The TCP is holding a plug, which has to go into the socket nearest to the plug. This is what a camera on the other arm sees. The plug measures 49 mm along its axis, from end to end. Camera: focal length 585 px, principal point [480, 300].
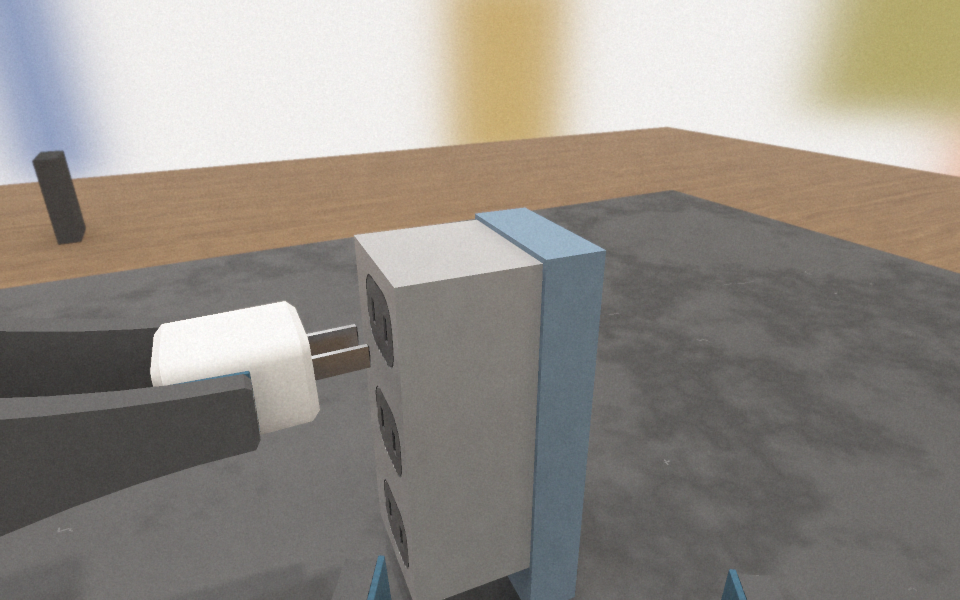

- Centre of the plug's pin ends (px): [363, 344]
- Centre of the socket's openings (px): [379, 320]
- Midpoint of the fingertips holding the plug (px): [251, 371]
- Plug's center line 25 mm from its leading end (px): [266, 366]
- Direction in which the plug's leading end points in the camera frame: [0.91, -0.19, 0.37]
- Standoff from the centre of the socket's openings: 5 mm
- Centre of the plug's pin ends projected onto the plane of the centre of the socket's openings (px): [380, 341]
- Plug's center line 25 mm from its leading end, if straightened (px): [266, 363]

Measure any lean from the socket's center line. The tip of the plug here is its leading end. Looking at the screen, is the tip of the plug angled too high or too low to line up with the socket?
Too high

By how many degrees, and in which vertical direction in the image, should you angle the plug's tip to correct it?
2° down

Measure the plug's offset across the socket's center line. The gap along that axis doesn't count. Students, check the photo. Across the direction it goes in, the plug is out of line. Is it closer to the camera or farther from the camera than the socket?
Farther

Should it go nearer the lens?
Yes

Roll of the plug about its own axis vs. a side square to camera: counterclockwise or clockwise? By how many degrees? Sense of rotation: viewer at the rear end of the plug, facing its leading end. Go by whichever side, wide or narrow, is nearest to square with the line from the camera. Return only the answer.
Clockwise, 29 deg
